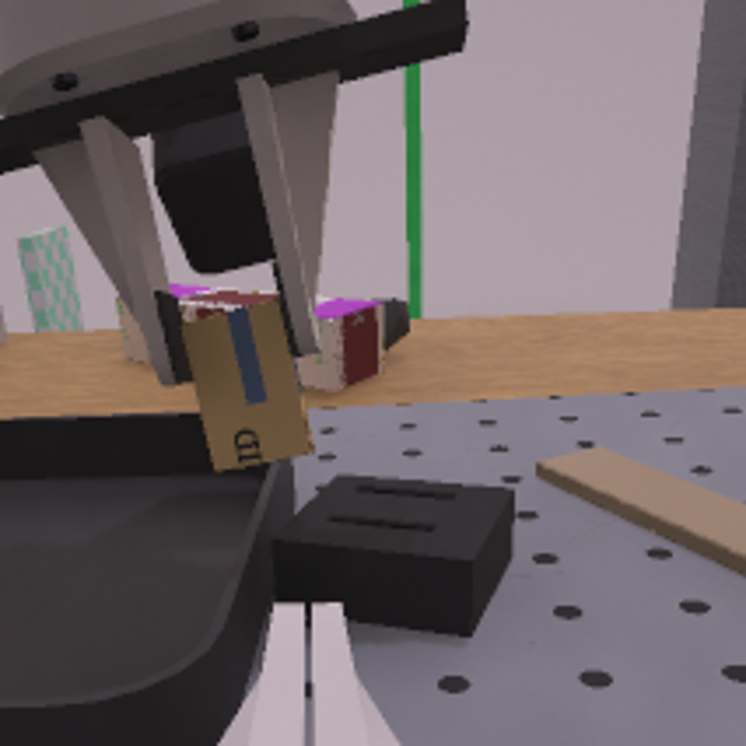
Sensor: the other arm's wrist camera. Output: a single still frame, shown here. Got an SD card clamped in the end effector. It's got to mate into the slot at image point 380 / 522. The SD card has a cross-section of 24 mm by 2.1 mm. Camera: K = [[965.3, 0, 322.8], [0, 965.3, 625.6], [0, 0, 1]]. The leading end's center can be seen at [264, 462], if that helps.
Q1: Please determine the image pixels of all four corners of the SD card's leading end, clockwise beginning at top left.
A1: [215, 472], [219, 470], [315, 452], [311, 453]
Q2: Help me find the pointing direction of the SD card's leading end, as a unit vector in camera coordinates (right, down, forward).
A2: [0.21, 0.95, 0.23]
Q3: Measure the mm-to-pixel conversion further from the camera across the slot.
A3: 1.7
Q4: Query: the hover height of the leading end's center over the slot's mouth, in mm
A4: 19.2 mm
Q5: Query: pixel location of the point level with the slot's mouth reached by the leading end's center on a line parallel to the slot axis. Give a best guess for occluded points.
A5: [271, 543]
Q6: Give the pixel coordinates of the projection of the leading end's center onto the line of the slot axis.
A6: [377, 443]
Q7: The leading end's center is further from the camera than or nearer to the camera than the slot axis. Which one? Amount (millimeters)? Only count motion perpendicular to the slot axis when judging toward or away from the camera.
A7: nearer, 8.1 mm
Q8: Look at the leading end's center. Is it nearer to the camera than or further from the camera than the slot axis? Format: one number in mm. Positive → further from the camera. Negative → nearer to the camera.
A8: -8.1
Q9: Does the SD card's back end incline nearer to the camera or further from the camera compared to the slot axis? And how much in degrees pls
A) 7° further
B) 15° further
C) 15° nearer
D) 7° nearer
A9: B
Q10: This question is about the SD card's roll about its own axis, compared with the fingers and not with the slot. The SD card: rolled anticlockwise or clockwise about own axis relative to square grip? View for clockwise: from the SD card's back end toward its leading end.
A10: clockwise
